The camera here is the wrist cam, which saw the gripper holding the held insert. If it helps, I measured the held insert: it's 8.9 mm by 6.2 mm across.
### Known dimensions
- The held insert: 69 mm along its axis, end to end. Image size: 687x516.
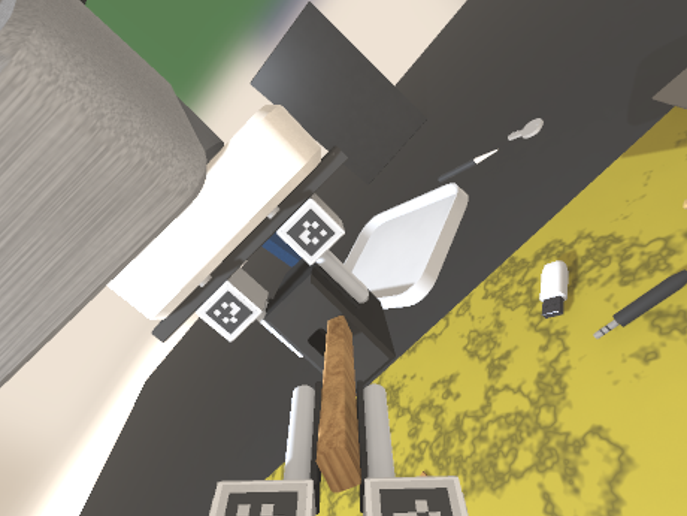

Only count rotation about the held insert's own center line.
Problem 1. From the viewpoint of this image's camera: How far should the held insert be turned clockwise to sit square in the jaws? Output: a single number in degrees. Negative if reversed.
+23
